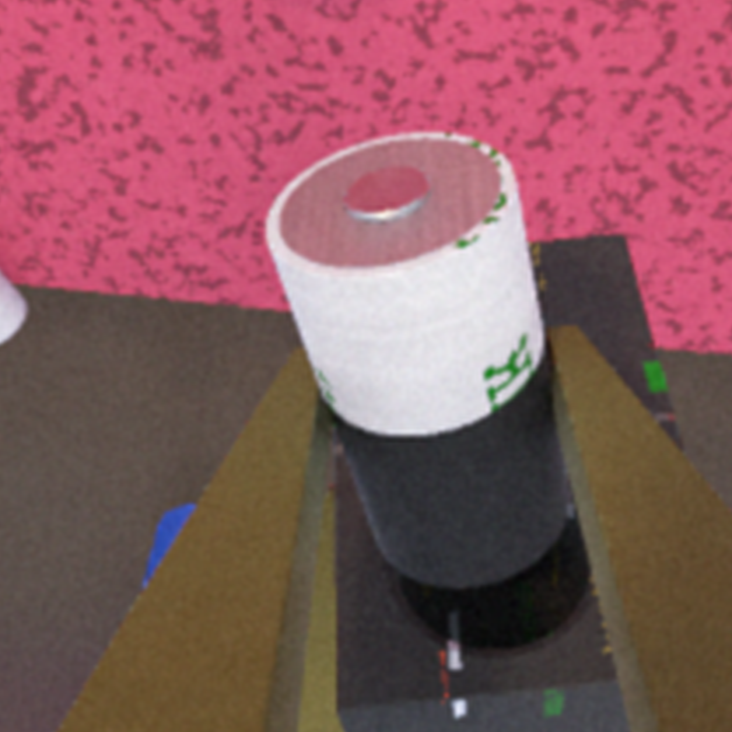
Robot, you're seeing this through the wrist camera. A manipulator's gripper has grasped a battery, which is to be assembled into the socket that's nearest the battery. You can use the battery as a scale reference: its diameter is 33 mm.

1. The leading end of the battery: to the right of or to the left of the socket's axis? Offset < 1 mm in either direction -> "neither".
left
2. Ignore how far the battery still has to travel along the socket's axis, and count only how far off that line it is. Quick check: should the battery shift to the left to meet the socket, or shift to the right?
It should shift to the right.
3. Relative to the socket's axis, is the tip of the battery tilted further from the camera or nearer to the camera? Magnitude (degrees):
12° nearer
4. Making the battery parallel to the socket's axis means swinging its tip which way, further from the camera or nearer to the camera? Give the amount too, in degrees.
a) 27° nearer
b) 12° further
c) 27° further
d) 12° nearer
b
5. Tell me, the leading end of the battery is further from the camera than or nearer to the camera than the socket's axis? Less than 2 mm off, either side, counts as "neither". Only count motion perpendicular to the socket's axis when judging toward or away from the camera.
further
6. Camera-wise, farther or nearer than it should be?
Farther
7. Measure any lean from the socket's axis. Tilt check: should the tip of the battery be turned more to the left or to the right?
left
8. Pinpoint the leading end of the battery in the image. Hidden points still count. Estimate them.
(470, 503)
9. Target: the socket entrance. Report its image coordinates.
(492, 548)
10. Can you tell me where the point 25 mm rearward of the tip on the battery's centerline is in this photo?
(441, 395)
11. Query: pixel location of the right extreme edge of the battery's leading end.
(570, 489)
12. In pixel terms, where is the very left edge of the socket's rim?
(394, 552)
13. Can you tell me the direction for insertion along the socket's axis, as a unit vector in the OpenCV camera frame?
[0.05, 0.66, 0.75]
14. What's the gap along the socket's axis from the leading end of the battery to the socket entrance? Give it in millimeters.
9.9 mm
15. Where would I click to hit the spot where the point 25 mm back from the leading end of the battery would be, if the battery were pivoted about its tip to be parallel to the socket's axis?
(464, 419)
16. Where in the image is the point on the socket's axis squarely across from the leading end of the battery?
(491, 520)
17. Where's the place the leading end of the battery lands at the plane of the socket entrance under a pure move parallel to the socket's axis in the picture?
(472, 532)
